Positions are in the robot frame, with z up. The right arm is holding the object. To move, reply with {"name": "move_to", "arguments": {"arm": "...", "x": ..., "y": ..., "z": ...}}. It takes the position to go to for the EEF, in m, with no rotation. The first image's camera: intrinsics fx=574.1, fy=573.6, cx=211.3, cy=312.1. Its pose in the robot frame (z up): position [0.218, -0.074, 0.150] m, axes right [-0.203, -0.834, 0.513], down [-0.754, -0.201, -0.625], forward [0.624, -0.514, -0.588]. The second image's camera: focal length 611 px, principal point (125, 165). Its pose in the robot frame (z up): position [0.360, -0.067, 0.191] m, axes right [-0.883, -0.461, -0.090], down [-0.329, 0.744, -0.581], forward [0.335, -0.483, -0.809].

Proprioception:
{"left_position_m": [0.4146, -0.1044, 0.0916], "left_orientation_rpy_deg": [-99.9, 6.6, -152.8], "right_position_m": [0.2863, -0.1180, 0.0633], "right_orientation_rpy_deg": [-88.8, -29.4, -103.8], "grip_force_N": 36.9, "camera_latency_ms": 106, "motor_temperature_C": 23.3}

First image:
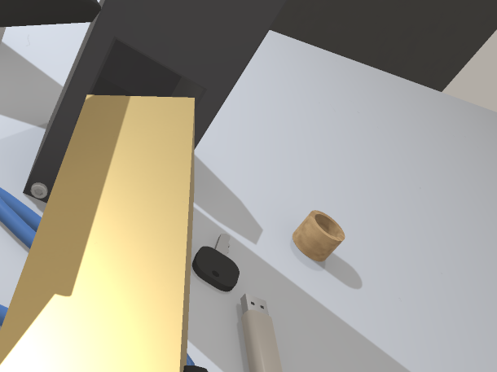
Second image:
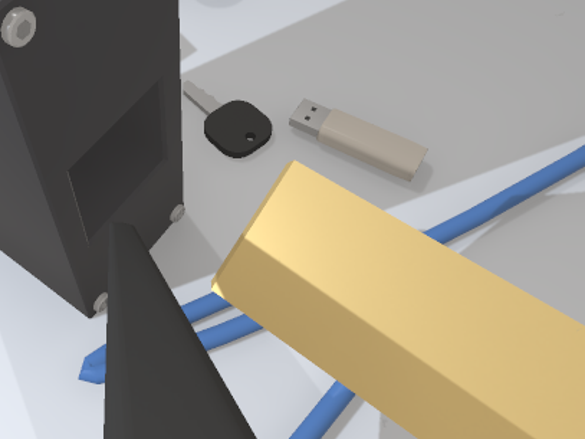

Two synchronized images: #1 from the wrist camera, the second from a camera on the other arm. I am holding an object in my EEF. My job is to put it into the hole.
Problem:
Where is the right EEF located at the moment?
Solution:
[0.2863, -0.1180, 0.0633]

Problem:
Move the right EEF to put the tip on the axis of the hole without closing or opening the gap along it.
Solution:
{"name": "move_to", "arguments": {"arm": "right", "x": 0.2863, "y": -0.1178, "z": 0.0549}}
